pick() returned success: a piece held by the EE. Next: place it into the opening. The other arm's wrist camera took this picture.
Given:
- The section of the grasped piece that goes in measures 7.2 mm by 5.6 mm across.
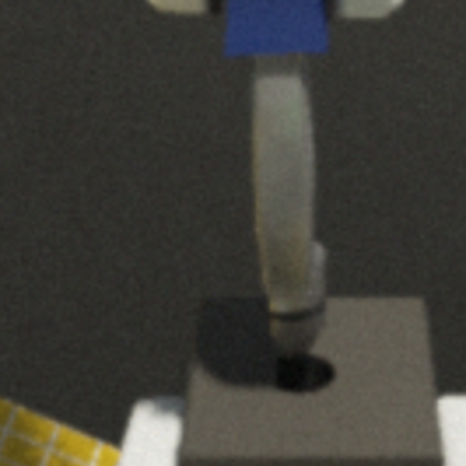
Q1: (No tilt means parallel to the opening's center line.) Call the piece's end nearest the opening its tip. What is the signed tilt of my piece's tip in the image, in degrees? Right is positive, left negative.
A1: 2°
